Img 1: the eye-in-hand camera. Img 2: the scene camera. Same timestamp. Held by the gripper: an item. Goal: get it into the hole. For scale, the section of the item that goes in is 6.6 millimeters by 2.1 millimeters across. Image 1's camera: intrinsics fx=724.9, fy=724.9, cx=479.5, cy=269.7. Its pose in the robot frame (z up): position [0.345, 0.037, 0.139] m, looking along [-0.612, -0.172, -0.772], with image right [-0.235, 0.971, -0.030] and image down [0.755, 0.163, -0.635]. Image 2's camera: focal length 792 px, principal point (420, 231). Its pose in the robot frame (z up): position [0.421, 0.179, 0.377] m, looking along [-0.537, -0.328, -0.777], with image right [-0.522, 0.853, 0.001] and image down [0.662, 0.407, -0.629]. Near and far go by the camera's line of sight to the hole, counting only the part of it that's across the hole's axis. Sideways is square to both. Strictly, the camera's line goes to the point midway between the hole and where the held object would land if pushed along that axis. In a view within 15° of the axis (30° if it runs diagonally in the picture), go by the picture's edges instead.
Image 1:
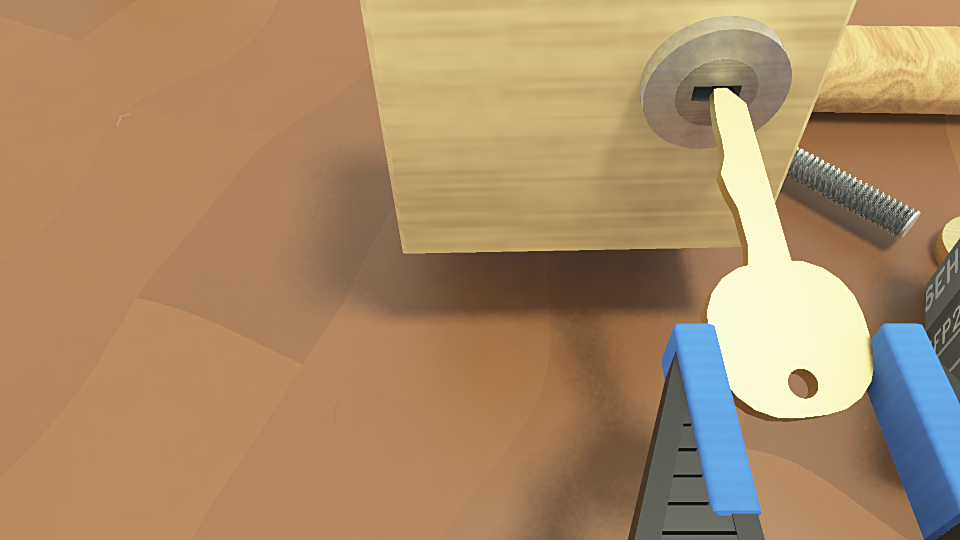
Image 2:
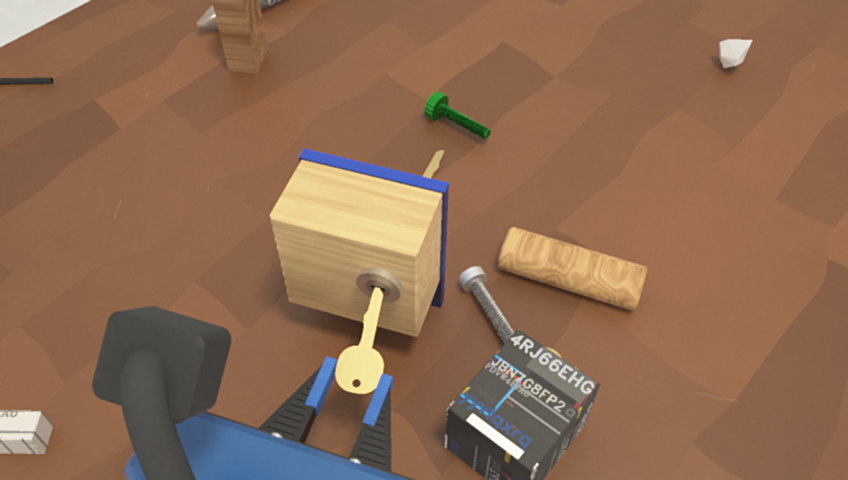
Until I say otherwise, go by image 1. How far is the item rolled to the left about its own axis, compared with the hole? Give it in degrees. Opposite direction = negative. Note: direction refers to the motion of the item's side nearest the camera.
-2
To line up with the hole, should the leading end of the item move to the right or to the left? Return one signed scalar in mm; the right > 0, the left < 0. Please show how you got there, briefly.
Tip at (717, 92), hole at (715, 93)
Gap along the axis ≈ 0.6 mm
Pushed straight in, it lands at (717, 90)
Its miss has a component of 2.2 px to the right
Scale that way ≈ 6.94 px/mm
Offset = 2.2 / 6.94 = 0.3 mm
Answer: -0.3
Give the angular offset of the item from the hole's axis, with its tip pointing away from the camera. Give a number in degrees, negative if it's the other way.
-20
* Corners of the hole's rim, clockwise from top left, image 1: (693, 86), (742, 85), (737, 100), (690, 101)
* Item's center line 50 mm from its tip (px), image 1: (806, 418)
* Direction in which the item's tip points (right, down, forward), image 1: [-0.12, -0.93, 0.35]
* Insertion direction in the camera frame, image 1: [0.00, -0.77, 0.64]
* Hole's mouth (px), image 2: (378, 288)
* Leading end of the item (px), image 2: (377, 288)
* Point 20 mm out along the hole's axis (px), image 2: (363, 322)
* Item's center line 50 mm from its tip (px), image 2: (354, 393)
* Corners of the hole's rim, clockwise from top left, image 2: (370, 284), (385, 288), (385, 291), (370, 287)
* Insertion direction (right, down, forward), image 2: [0.31, -0.74, 0.60]
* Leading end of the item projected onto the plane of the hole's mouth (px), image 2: (378, 287)
